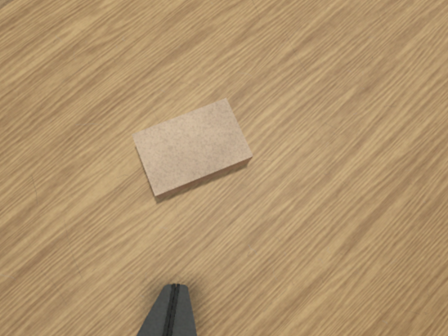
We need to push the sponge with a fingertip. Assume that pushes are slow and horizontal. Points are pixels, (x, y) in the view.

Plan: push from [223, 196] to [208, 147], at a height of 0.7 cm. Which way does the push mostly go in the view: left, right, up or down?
up

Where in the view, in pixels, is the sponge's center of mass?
[192, 149]

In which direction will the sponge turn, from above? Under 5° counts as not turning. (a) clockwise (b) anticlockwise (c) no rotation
b
